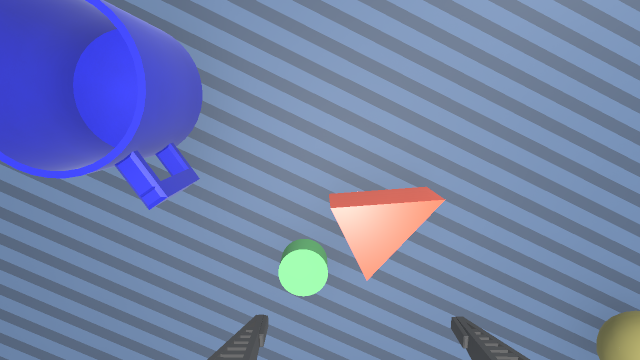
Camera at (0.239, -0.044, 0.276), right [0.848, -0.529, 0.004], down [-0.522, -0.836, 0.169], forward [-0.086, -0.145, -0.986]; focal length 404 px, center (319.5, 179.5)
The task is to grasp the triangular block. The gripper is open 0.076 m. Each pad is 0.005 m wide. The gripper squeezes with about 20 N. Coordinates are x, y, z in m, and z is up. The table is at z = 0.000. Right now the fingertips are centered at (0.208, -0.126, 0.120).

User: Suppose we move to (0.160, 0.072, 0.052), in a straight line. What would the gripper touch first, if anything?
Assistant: The mug

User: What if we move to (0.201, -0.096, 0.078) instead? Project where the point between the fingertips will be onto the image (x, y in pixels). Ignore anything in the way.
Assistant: (308, 239)

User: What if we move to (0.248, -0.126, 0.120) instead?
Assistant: (442, 273)

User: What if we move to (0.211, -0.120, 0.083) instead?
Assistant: (351, 271)

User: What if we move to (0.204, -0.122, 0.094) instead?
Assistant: (342, 291)
